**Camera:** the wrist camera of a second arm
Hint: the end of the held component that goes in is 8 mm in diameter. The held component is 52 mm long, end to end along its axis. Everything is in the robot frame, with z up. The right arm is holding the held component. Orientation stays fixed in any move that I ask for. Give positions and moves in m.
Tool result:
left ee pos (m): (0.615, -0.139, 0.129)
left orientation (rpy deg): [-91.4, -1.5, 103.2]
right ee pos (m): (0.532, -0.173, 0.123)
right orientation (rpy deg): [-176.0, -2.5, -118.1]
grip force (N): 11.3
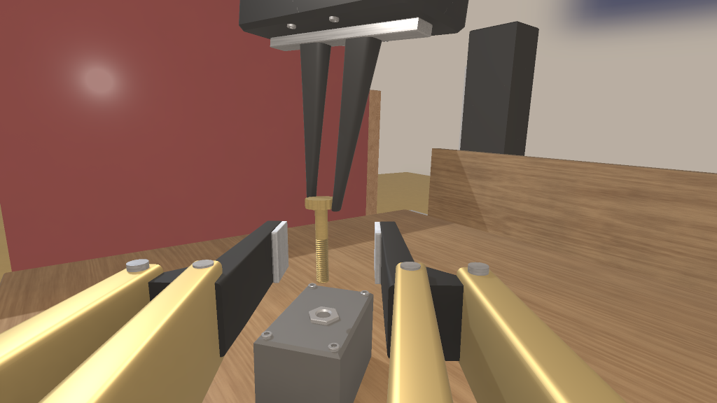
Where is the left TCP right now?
(0.615, -0.139, 0.129)
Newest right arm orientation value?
[-176.0, -2.5, -118.1]
